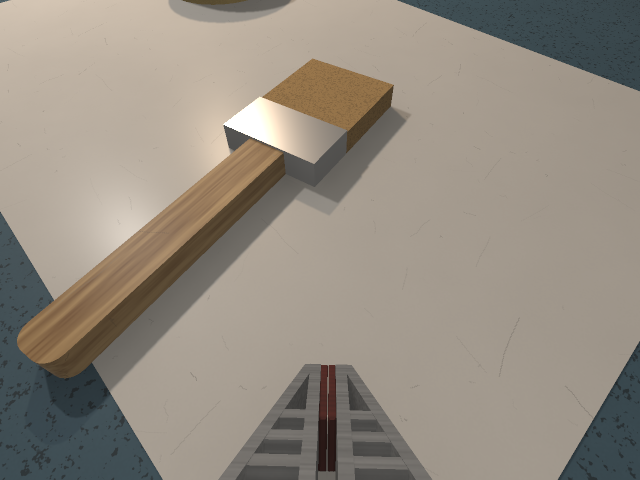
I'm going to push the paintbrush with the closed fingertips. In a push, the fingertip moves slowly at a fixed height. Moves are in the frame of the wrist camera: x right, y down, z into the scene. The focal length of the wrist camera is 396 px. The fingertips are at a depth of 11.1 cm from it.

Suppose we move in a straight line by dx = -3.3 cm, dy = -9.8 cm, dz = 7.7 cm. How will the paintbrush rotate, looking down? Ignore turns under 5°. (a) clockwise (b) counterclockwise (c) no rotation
a

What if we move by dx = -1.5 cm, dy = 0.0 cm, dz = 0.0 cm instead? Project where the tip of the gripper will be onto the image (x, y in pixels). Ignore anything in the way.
[274, 387]

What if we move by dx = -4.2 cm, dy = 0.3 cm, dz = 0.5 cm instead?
[182, 391]

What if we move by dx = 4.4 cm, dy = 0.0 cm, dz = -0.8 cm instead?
[497, 398]
